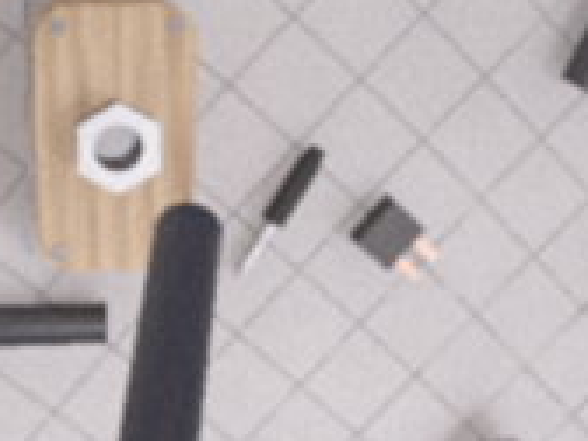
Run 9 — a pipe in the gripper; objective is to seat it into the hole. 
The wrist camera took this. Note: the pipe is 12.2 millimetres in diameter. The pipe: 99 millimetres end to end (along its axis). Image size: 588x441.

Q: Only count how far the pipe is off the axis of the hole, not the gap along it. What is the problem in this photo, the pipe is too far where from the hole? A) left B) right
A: B
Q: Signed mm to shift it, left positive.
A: 2.3 mm
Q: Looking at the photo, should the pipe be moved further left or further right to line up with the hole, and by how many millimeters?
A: Further left, 2.3 mm
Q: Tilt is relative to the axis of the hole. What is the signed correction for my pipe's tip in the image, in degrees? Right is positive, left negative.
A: -13°
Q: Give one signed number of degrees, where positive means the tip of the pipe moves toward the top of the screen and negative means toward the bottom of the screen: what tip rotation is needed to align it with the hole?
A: -20
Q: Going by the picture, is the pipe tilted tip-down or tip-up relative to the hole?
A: tip-up
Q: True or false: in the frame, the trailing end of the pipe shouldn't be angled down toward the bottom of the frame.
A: True
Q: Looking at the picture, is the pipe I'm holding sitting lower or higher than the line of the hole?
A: higher
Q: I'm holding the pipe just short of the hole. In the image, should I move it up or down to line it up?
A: down
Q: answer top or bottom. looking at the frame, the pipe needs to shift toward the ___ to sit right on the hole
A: bottom
